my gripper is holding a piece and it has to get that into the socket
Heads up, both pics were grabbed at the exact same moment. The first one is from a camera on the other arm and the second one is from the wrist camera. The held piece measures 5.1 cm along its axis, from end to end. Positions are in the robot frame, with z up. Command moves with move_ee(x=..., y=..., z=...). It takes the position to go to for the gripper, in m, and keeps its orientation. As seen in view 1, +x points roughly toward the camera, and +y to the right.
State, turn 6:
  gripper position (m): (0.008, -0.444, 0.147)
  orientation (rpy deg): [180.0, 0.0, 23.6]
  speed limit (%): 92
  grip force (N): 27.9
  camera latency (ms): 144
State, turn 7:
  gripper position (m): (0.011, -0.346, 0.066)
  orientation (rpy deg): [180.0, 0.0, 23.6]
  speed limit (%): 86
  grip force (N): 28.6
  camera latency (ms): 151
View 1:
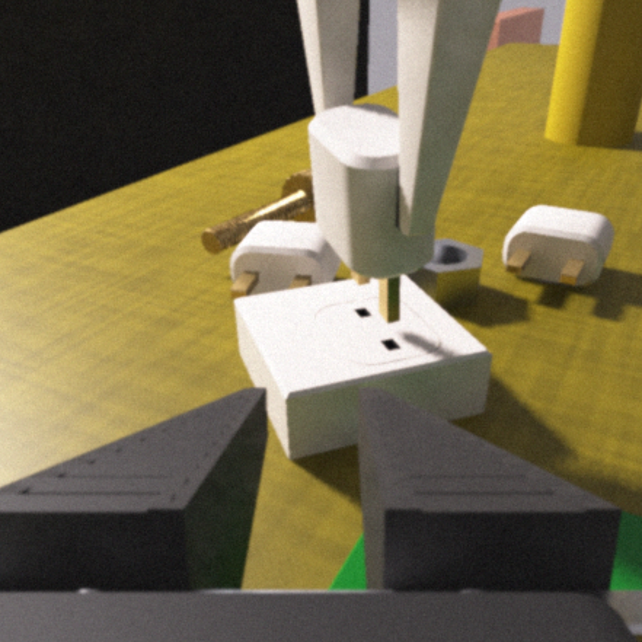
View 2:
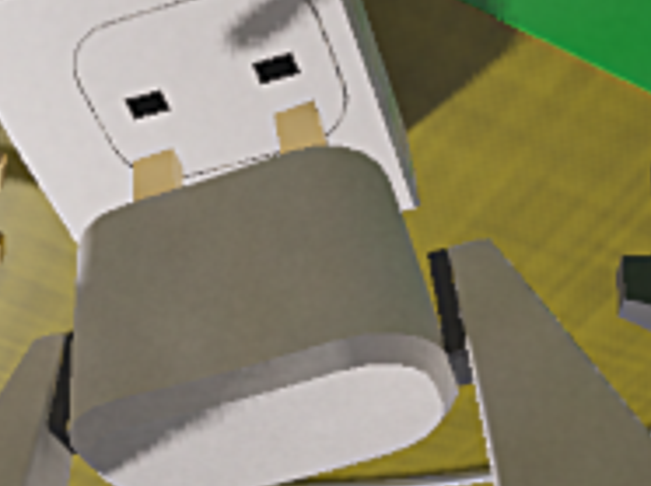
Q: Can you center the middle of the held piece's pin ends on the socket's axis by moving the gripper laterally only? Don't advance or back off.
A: move_ee(x=0.008, y=-0.345, z=0.066)
